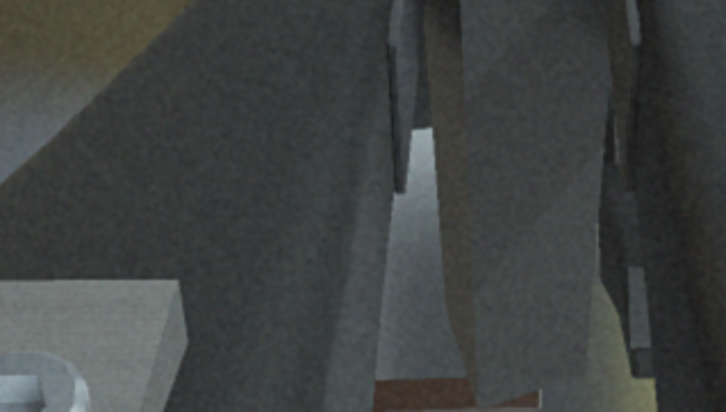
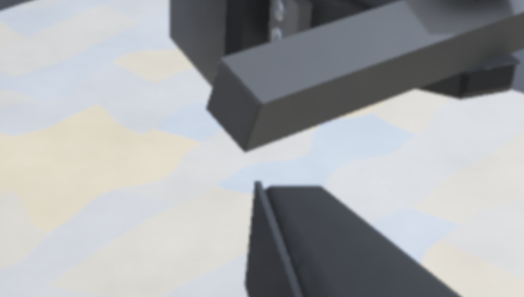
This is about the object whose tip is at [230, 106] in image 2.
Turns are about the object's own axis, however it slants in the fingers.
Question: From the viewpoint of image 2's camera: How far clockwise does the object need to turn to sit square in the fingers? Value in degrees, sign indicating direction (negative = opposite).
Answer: -18.6
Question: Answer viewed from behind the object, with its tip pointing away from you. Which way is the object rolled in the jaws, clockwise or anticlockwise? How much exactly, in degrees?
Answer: anticlockwise, 18.6°
